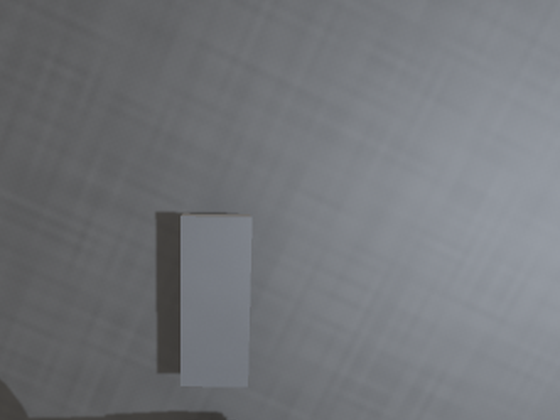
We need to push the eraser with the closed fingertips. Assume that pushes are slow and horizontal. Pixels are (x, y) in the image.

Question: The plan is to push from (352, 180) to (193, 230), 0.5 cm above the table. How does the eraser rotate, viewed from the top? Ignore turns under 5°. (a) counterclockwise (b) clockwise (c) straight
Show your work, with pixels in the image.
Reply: In the image, it goes mostly left.
The center of mass is at (215, 299).
The push's line passes above the center of mass.
Pushing left, above the center of mass, turns it counterclockwise.
Answer: a
